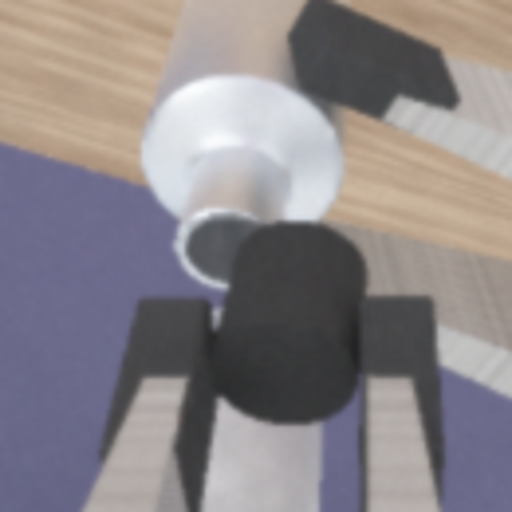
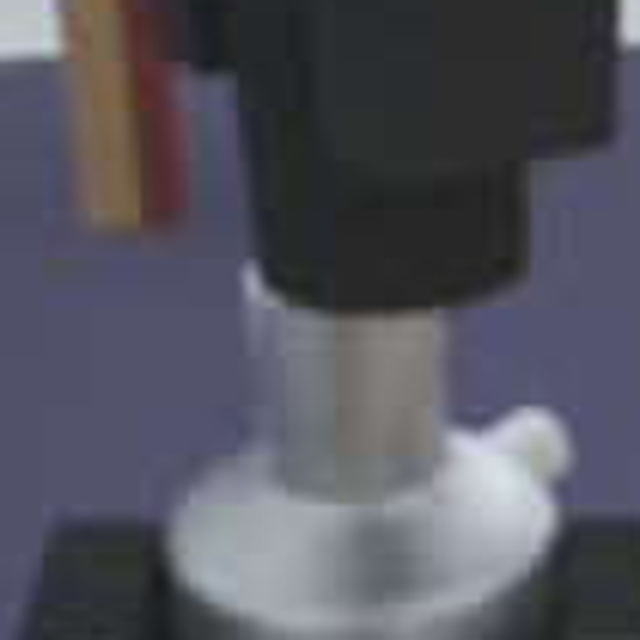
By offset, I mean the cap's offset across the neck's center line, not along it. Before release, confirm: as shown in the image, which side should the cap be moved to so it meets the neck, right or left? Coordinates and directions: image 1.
Left
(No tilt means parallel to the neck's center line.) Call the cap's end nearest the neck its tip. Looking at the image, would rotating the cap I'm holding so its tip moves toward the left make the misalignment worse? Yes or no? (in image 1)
No
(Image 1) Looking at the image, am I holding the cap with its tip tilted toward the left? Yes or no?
No
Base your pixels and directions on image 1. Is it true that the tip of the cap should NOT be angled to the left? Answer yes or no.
no
